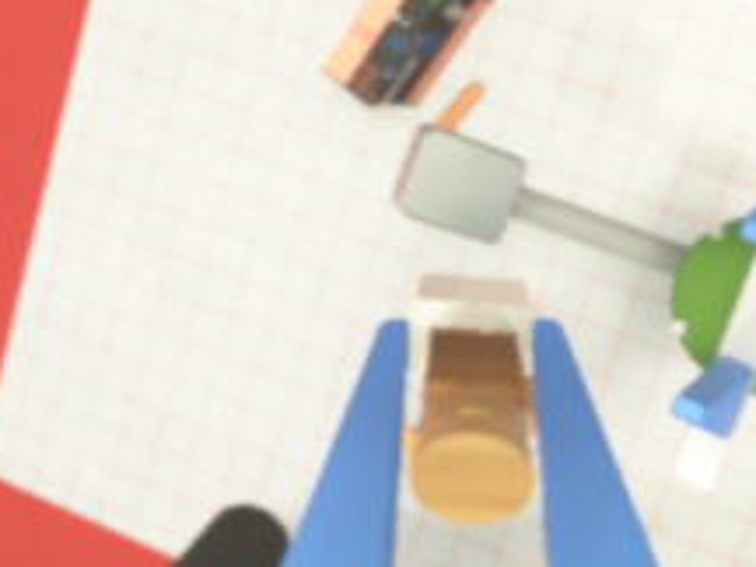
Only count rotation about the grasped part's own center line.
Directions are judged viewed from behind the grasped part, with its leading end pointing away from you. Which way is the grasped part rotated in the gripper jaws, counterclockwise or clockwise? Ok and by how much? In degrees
clockwise, 4.6 degrees
